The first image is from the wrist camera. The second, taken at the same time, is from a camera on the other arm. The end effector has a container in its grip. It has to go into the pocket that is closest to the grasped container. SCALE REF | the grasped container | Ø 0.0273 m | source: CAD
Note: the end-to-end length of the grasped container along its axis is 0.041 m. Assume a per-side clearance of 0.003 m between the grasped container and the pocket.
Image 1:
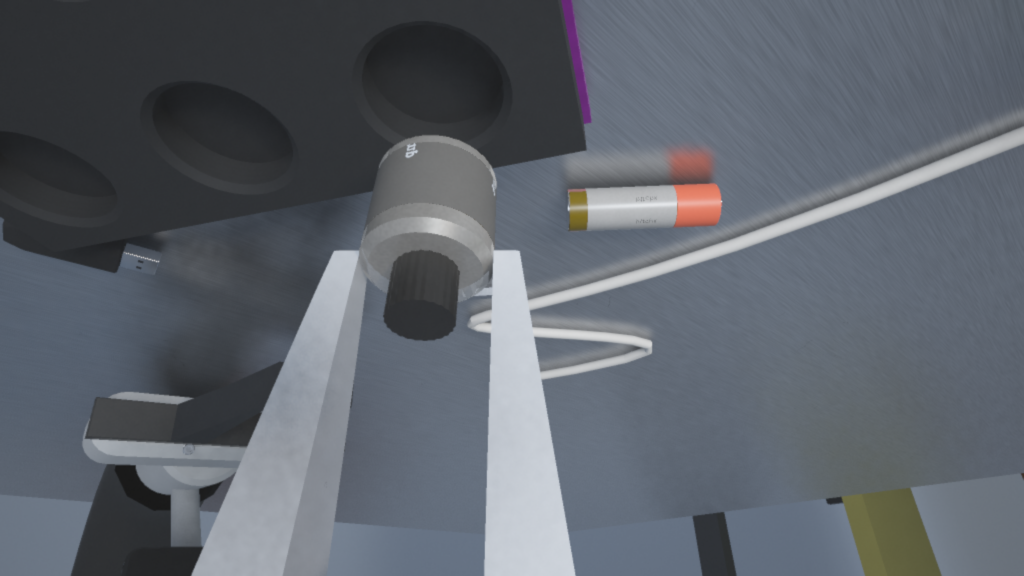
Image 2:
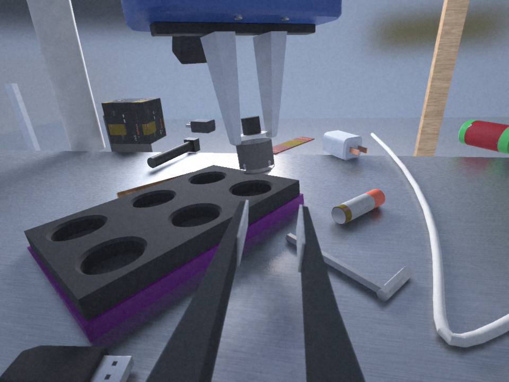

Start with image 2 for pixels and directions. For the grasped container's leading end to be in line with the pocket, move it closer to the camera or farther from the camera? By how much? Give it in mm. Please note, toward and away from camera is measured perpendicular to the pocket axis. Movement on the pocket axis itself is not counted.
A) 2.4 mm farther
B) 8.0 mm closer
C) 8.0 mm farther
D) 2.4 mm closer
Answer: C
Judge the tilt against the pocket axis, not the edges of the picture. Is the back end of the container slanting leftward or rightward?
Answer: It slants leftward.
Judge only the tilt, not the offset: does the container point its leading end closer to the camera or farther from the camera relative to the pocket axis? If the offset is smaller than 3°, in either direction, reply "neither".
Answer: Closer
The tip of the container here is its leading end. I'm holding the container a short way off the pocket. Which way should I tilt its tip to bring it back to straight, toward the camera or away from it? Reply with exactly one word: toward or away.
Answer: away
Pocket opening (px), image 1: (433, 96)
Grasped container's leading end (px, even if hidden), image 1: (438, 178)
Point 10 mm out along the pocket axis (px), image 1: (429, 125)
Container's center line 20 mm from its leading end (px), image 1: (430, 241)
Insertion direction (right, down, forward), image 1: [0.00, -0.83, 0.56]
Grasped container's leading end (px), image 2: (257, 170)
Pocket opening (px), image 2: (251, 187)
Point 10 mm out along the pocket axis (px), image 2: (250, 176)
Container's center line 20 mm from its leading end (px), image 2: (253, 145)
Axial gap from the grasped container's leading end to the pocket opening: 16.5 mm
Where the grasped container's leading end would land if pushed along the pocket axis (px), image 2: (259, 190)
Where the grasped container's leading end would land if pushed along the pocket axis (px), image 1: (443, 131)
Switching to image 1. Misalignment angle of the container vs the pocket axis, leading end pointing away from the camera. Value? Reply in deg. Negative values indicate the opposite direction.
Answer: +4
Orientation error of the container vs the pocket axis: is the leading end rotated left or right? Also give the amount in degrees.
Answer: 1° right
